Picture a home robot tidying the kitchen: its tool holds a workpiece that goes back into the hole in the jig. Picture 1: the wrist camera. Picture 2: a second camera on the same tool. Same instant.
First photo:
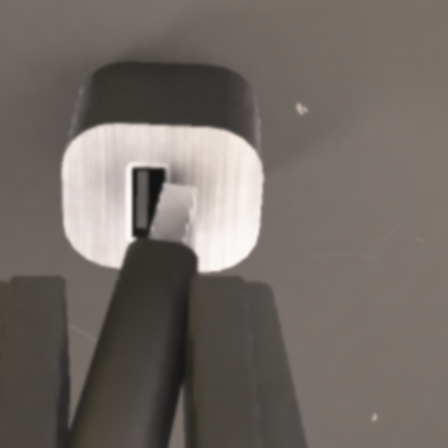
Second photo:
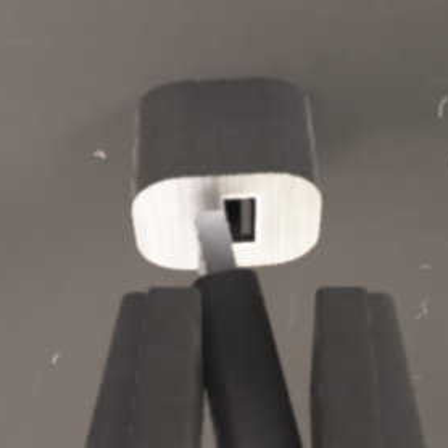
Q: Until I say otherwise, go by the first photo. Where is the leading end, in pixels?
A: (180, 217)
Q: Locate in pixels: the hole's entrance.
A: (148, 203)
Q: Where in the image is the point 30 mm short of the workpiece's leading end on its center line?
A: (132, 395)
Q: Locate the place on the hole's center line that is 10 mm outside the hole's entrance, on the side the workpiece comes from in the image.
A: (143, 247)
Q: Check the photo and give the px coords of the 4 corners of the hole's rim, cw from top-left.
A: (131, 165), (166, 167), (164, 239), (130, 238)
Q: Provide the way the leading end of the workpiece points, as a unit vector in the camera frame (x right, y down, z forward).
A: [0.19, -0.56, 0.81]
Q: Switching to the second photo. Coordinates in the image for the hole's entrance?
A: (240, 221)
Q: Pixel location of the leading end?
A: (210, 238)
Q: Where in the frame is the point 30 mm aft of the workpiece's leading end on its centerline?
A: (251, 418)
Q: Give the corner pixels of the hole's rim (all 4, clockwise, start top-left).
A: (223, 198), (256, 196), (256, 242), (225, 244)
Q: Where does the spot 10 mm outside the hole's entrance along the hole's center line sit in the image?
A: (244, 279)
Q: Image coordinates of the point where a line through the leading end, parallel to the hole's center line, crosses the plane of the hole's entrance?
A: (209, 222)
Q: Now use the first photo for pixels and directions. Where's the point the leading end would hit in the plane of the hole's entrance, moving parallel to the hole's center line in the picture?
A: (180, 205)
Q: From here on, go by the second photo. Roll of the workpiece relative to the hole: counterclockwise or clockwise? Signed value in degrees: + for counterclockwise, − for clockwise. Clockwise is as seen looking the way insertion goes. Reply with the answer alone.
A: 0
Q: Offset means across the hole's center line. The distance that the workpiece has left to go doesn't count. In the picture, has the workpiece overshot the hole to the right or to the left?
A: It has overshot to the left.
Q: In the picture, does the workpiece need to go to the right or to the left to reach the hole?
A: It needs to go to the right.
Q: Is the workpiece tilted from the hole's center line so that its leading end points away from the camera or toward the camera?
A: away
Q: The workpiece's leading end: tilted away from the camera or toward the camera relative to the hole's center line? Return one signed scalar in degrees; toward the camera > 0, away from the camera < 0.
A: -8
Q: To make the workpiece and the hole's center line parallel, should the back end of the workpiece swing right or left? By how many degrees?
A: left, 8°
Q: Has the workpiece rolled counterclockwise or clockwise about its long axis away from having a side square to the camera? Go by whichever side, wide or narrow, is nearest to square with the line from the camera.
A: clockwise
